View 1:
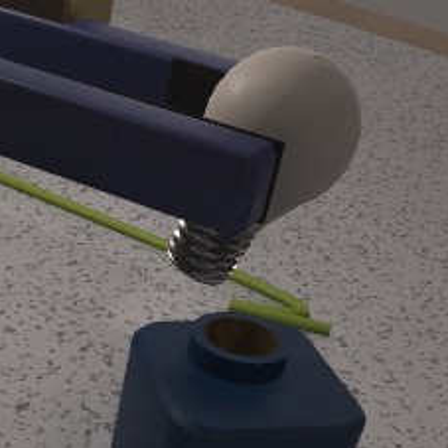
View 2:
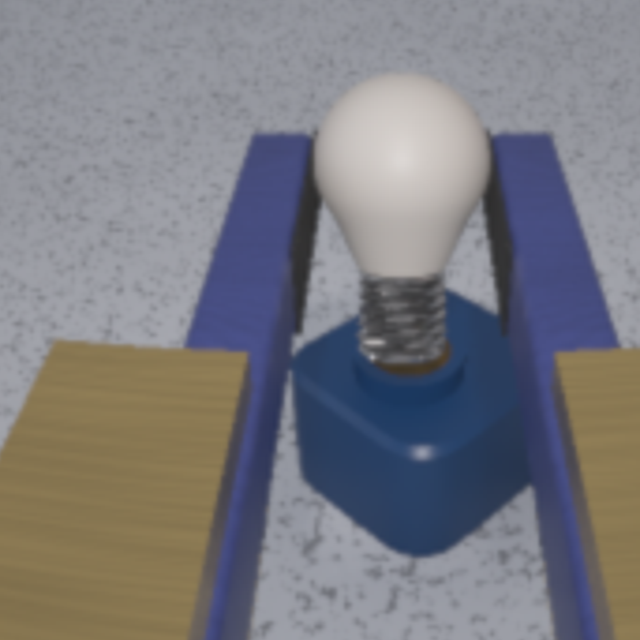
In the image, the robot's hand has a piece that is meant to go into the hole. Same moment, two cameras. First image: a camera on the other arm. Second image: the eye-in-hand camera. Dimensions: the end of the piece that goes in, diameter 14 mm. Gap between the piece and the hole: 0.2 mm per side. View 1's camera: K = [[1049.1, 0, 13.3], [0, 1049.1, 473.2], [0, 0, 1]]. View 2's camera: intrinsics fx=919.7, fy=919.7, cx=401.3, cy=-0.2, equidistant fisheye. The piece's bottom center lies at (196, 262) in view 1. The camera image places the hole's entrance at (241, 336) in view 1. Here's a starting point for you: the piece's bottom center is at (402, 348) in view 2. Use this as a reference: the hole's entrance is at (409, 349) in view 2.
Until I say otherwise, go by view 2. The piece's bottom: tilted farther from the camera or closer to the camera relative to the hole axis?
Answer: Closer

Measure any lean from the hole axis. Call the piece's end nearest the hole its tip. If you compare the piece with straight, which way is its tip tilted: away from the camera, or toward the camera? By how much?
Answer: Toward the camera, 18 degrees

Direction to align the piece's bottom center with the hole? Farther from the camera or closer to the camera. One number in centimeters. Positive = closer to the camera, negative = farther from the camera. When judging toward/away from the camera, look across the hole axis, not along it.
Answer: -1.28

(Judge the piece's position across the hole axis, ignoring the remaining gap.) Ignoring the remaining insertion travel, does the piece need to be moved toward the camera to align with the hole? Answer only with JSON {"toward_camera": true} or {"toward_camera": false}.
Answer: {"toward_camera": false}
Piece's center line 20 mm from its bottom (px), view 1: (249, 178)
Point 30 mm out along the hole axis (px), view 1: (280, 190)
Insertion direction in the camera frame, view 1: [-0.10, 0.78, 0.61]
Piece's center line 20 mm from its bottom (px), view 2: (401, 227)
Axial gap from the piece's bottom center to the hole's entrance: 1.08 cm
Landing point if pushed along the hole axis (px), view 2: (402, 398)
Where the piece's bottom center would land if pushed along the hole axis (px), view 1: (185, 311)

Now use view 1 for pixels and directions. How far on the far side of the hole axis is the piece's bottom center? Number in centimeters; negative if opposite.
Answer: 0.53

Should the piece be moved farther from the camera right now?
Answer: No
